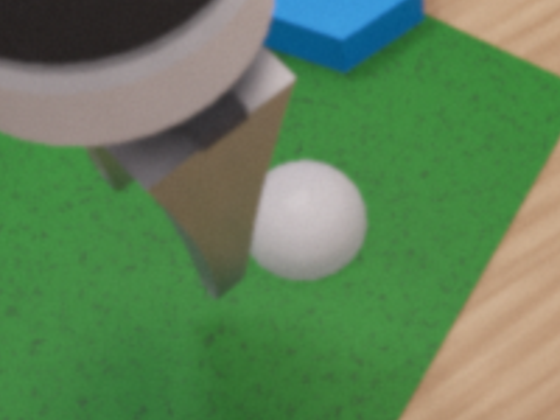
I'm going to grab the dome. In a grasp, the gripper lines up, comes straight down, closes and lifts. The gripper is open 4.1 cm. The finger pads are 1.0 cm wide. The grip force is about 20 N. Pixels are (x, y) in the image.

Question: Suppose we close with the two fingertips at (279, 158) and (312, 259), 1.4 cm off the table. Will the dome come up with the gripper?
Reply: No
